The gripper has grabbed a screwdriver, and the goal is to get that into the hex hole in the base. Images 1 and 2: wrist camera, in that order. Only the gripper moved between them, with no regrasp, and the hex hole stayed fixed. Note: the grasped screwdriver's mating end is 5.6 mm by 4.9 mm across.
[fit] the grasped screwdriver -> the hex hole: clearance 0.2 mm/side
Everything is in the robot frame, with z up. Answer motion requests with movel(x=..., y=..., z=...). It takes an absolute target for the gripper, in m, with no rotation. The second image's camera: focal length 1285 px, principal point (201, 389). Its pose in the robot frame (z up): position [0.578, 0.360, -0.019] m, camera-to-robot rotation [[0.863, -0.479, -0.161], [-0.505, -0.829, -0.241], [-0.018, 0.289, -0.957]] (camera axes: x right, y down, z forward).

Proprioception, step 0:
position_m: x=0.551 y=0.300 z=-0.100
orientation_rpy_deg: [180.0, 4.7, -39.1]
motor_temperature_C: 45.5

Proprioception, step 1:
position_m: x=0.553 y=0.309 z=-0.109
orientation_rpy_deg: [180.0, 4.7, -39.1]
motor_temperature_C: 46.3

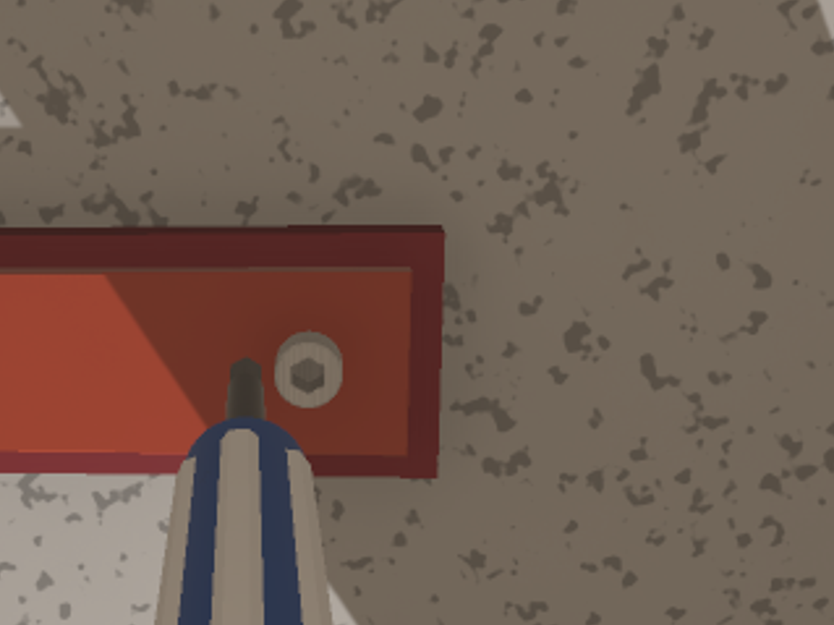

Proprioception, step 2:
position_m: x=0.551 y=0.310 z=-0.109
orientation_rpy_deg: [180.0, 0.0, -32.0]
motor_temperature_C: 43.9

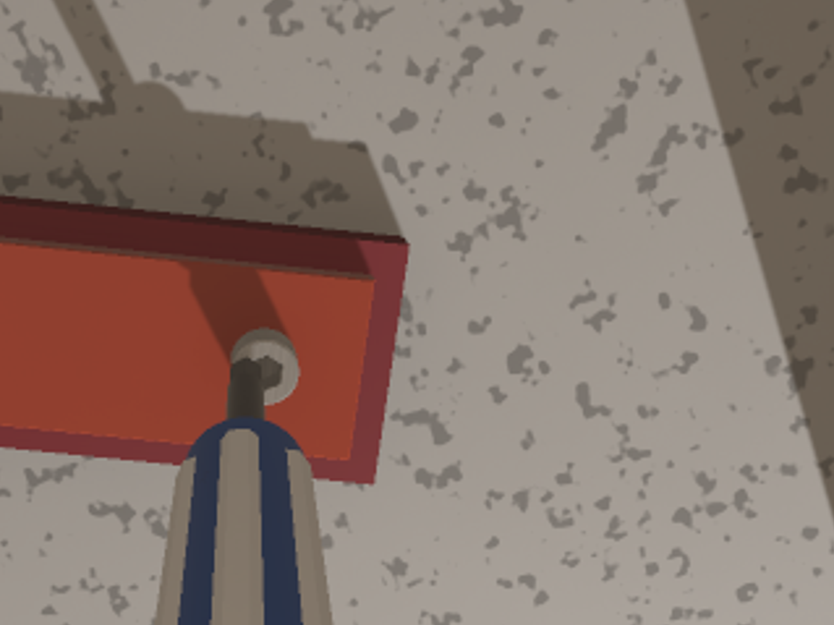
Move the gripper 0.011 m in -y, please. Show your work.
Now at x=0.551 y=0.310 z=-0.109
Move by x=0.000 y=-0.011 z=0.000
x: 0.551 + 0.000 = 0.551
y: 0.310 - 0.011 = 0.299
z: -0.109 + 0.000 = -0.109
=> movel(x=0.551, y=0.299, z=-0.109)

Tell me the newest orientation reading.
[180.0, 0.0, -32.0]

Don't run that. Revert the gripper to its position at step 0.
movel(x=0.551, y=0.300, z=-0.100)

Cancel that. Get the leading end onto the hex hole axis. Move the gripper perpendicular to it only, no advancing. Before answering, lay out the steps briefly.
Now at x=0.551 y=0.310 z=-0.109
Move by x=0.003 y=-0.002 z=0.000
x: 0.551 + 0.003 = 0.554
y: 0.310 - 0.002 = 0.308
z: -0.109 + 0.000 = -0.109
=> movel(x=0.554, y=0.308, z=-0.109)
